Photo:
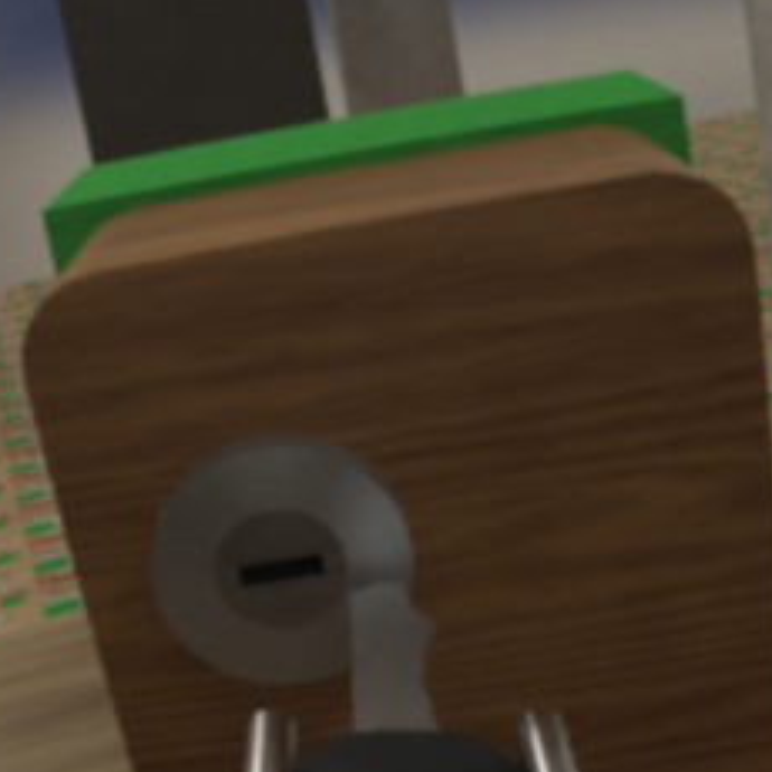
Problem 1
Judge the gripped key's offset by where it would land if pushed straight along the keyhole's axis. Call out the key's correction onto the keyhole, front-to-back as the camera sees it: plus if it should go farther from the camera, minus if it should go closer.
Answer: -1.8 mm

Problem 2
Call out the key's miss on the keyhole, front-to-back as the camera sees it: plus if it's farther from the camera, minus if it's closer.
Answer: +1.8 mm

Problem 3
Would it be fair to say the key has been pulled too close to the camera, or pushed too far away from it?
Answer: pushed

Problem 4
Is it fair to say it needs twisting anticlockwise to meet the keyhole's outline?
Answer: Yes

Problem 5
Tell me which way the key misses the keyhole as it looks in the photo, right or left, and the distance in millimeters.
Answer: Right, 11.9 millimeters

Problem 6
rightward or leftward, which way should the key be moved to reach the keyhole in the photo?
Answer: leftward
